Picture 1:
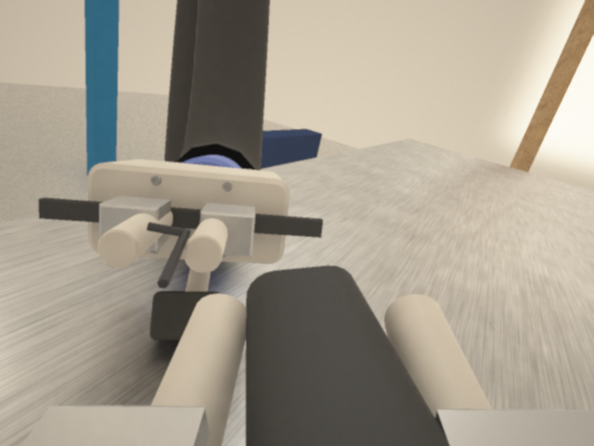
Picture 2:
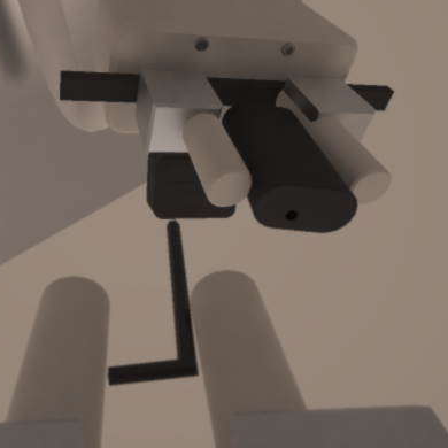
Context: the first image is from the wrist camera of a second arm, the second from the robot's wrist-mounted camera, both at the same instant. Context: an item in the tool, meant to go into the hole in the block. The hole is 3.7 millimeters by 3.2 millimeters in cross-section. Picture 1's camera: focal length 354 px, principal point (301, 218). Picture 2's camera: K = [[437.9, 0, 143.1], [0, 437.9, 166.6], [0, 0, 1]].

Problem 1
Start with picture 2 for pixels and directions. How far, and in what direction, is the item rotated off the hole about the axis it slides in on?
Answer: 17.1 degrees counterclockwise
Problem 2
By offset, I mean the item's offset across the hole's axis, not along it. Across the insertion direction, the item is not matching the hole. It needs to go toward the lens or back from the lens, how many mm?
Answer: Back from the lens, 16 mm.
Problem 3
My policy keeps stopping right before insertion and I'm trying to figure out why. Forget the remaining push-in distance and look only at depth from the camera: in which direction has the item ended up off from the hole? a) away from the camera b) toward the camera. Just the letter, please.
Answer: b
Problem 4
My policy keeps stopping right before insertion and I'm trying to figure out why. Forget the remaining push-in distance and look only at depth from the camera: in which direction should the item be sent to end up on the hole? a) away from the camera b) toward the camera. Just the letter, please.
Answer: a
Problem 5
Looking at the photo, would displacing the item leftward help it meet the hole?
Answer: No
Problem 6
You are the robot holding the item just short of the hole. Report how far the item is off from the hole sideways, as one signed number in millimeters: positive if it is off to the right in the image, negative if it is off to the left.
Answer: -29 mm
